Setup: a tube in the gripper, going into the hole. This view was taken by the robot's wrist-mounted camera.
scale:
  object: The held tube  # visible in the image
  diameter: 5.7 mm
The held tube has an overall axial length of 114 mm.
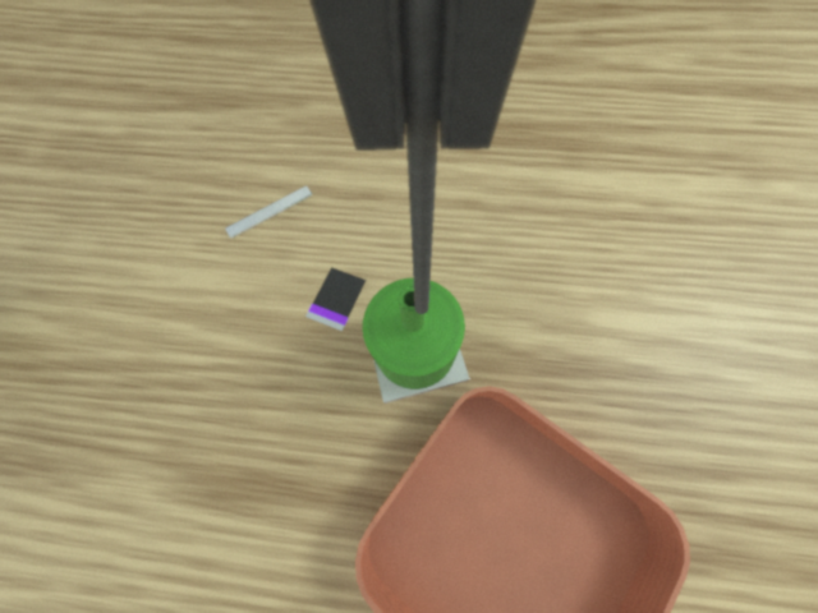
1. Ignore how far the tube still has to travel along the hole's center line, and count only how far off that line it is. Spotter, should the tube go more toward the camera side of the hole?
No
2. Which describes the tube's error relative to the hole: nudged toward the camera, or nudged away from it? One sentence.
It's nudged toward the camera.
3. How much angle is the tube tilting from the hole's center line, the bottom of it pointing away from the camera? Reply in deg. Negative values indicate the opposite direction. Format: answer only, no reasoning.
-0.7
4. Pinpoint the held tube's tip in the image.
(421, 307)
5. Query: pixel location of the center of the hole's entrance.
(411, 298)
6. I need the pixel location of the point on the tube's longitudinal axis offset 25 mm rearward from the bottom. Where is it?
(421, 282)
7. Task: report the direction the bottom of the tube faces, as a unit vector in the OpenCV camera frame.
[0.03, 0.34, 0.94]
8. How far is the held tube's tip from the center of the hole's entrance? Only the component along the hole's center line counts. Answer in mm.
0 mm
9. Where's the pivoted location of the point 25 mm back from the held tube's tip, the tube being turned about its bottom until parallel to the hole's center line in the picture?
(421, 283)
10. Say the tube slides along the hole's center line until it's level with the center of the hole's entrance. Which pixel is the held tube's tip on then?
(421, 307)
